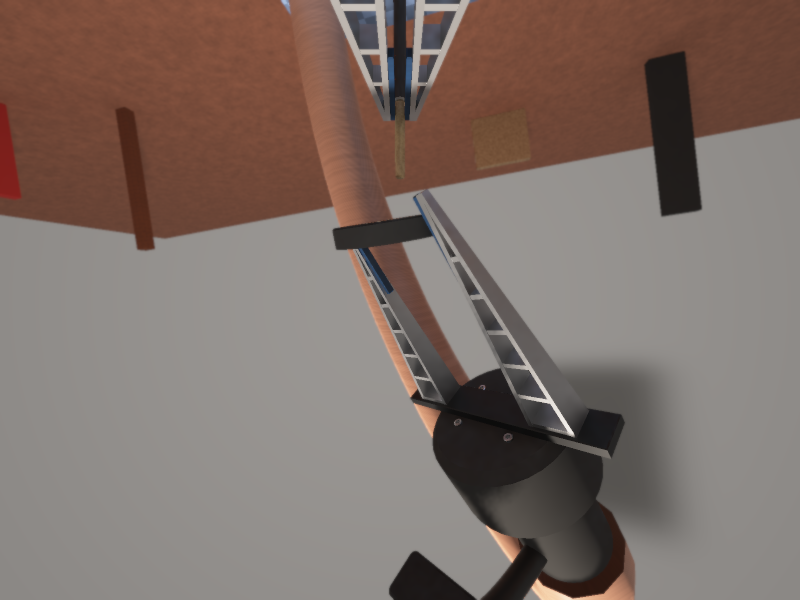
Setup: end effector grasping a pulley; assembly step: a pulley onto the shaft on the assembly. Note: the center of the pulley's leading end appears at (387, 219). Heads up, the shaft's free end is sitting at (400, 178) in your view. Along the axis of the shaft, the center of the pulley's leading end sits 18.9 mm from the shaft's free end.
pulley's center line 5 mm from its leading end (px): (389, 230)
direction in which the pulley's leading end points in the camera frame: [-0.15, -0.96, -0.24]
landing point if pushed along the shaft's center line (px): (387, 177)
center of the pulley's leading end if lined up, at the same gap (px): (400, 220)
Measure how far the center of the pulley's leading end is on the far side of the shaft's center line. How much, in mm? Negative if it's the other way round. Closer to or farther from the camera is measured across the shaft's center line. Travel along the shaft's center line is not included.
-1.2
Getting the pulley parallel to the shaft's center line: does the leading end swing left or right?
right
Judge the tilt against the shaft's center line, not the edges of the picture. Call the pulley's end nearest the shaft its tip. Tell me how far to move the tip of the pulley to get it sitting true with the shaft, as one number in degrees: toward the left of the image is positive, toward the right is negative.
-9°
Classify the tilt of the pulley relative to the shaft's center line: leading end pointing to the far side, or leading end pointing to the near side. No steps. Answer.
near side
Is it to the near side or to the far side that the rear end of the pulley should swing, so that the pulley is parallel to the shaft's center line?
near side
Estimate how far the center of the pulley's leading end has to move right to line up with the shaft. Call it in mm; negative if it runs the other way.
5.6
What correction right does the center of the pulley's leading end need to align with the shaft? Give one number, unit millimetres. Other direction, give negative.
5.6
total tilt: 14°
